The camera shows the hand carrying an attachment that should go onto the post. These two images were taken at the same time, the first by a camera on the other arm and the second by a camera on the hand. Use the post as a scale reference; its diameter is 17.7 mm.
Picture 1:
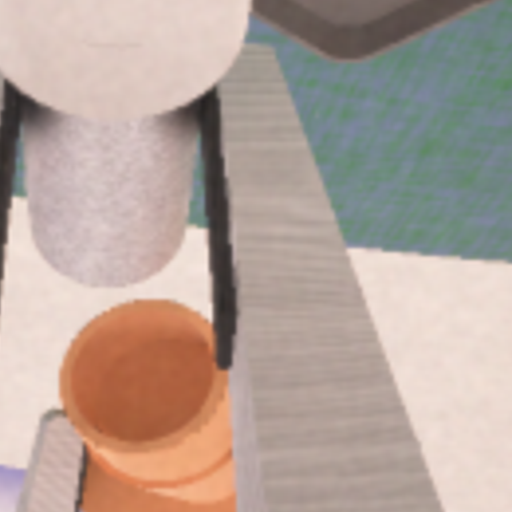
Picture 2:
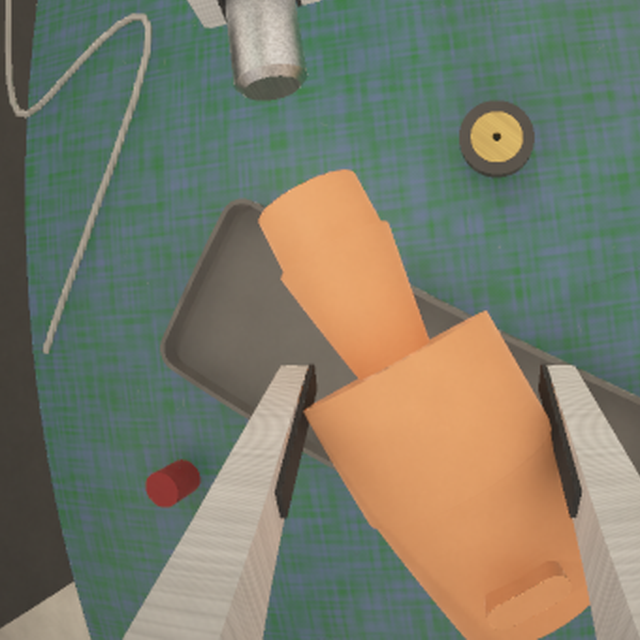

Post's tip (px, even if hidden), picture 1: (107, 226)
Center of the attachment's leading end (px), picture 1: (142, 374)
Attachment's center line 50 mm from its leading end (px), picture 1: (221, 473)
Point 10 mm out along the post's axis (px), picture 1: (107, 263)
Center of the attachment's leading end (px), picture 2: (306, 197)
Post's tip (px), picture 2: (272, 88)
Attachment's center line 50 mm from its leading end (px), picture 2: (423, 411)
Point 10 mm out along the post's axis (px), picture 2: (278, 128)
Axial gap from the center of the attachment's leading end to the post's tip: 29.4 mm
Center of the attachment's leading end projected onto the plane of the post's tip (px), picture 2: (285, 71)
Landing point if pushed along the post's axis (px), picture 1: (150, 283)
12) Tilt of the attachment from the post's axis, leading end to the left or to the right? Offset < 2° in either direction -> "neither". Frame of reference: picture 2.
Left
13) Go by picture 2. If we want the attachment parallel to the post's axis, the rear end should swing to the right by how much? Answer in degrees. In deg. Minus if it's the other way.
-16.2
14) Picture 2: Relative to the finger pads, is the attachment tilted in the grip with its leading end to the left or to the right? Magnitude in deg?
Left, 29.2°
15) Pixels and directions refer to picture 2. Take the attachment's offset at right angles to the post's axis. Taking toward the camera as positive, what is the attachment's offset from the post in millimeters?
7.9 mm
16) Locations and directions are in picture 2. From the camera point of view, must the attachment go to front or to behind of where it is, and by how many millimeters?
To behind, 7.9 mm
